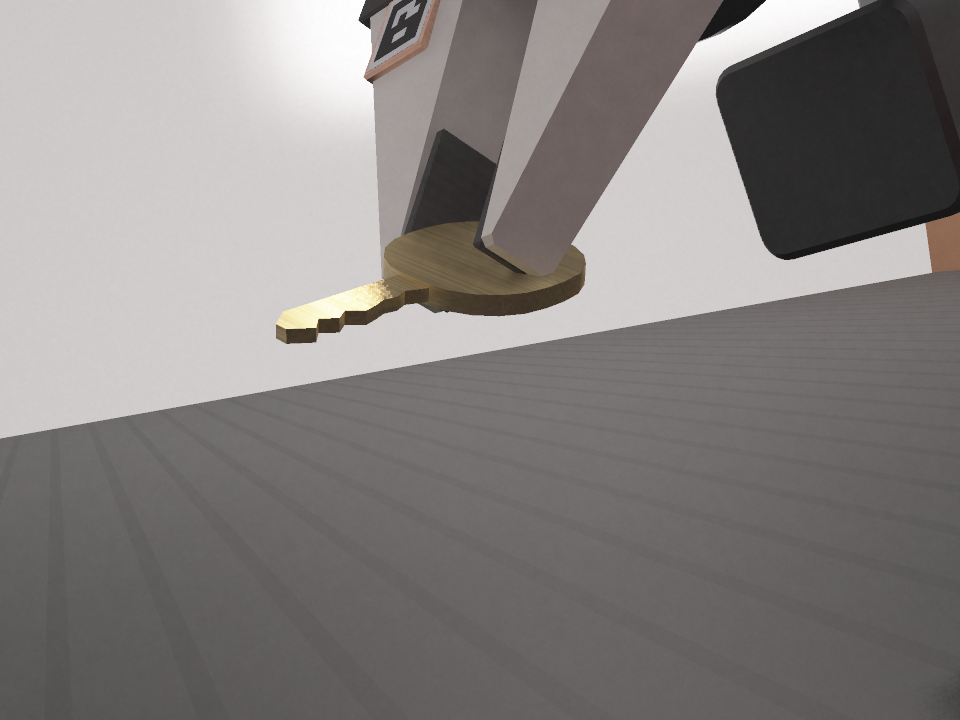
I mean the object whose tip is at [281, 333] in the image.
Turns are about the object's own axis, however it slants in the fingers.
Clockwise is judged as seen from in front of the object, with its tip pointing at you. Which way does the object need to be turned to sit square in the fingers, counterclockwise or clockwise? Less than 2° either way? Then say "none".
Counterclockwise
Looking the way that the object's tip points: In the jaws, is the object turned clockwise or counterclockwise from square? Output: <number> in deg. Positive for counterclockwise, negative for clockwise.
31.2
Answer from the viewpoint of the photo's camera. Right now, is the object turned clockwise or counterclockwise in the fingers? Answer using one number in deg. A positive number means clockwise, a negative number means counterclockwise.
31.2
